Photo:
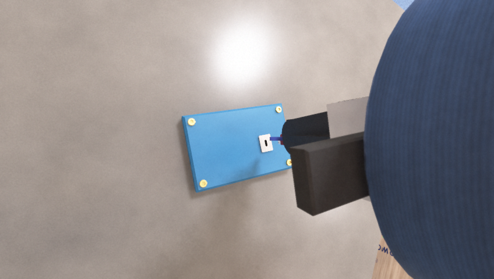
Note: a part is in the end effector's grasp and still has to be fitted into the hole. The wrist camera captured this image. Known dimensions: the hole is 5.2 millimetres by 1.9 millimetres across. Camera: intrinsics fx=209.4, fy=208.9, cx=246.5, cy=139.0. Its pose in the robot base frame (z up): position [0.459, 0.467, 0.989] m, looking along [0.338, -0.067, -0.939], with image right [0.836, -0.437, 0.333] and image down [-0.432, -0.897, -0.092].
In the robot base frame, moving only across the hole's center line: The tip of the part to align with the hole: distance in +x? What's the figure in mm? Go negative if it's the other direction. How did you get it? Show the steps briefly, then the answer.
Move down in the image ≈ 0.2 mm, along [-0.29, -0.96, 0.00]
Move away from the camera ≈ -1.1 mm, along [0.96, -0.29, 0.00]
x: 0.2 × -0.29 + -1.1 × 0.96 = -1.1 mm
=> -1.1
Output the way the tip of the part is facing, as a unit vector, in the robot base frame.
[0.04, -0.01, -1.00]
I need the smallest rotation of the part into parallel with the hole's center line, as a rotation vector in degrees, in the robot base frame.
[1, 2, 0]
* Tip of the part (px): [278, 140]
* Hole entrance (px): [266, 143]
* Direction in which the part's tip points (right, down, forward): [-0.30, 0.09, 0.95]
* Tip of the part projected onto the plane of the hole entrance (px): [267, 142]
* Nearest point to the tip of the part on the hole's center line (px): [277, 140]
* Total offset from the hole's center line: 1.1 mm
